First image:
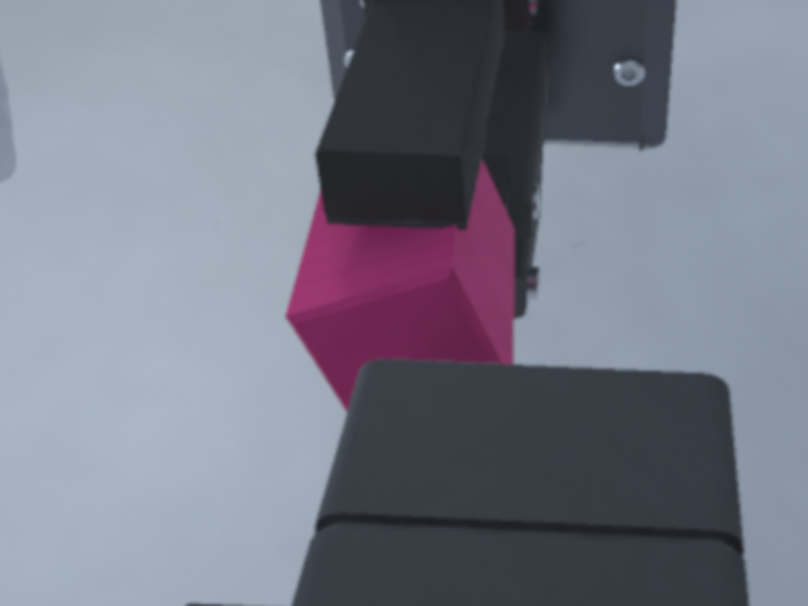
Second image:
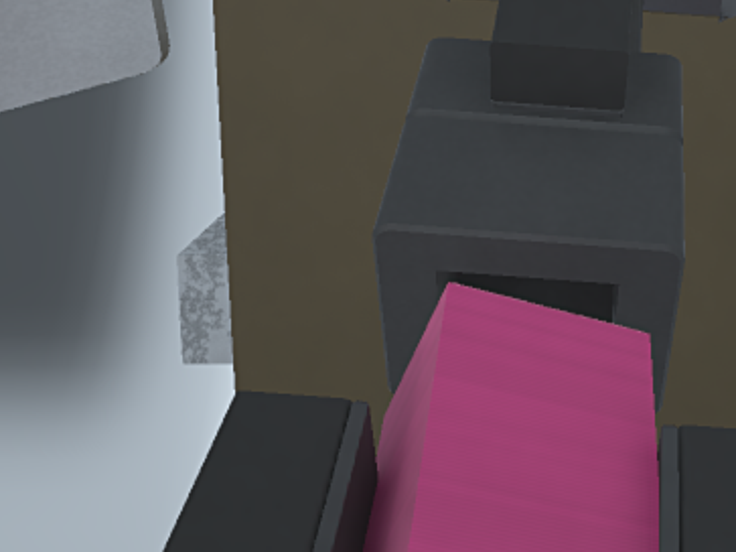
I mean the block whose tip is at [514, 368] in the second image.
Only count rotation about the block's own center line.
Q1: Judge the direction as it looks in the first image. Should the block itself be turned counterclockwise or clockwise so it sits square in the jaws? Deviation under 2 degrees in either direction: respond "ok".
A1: clockwise

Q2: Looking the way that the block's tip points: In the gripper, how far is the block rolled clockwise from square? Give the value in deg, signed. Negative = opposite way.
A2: 19

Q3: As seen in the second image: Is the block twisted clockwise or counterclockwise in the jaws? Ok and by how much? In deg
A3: 19 degrees clockwise
